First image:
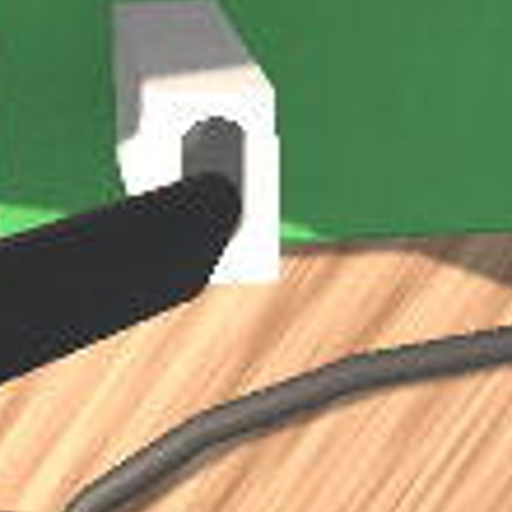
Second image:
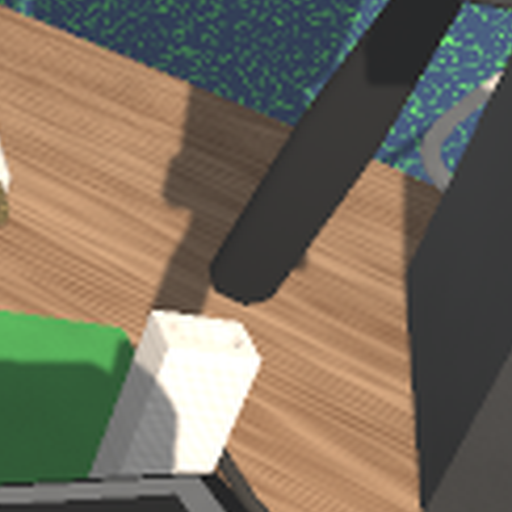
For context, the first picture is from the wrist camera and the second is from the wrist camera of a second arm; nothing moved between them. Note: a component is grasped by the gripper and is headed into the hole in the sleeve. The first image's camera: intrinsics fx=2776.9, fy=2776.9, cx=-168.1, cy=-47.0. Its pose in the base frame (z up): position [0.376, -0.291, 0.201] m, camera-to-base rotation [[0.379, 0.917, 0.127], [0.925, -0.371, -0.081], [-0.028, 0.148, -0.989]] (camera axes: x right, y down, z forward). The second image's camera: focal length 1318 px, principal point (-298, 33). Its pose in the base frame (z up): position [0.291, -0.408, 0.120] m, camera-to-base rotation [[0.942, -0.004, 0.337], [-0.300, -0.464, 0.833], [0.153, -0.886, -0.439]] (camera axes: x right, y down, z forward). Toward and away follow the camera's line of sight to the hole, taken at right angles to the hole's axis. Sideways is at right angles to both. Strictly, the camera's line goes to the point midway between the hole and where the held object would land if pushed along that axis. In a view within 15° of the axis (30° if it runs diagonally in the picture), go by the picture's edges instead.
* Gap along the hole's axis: 8.8 mm
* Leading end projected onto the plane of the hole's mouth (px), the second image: (213, 340)
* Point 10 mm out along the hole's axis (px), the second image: (227, 280)
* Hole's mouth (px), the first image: (216, 188)

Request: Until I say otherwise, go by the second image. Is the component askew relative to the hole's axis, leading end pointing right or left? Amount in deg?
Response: 6° left
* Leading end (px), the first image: (214, 229)
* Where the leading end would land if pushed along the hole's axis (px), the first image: (201, 199)
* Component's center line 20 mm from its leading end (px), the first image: (110, 269)
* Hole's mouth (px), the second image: (205, 334)

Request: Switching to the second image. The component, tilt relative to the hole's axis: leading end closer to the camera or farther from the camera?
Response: Farther

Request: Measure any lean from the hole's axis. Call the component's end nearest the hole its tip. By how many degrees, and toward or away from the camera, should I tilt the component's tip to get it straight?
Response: 25 degrees, toward the camera.
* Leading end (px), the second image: (232, 293)
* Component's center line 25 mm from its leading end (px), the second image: (293, 201)
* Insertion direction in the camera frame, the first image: [0.03, -0.15, 0.99]

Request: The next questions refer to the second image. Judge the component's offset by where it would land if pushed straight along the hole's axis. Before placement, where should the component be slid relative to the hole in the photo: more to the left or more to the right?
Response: It should be slid more to the left.

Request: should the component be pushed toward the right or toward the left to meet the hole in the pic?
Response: toward the left
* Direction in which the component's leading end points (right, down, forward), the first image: [0.45, -0.04, 0.89]
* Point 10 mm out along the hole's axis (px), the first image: (232, 222)

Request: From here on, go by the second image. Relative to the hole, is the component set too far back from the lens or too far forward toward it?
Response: Too far forward toward the lens, 0.6 mm.

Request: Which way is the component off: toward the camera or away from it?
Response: Toward the camera, 0.6 mm.

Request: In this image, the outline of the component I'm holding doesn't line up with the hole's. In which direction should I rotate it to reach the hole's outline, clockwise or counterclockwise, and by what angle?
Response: Counterclockwise, 26°.

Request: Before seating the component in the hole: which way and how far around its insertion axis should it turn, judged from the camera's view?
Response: counterclockwise 26°
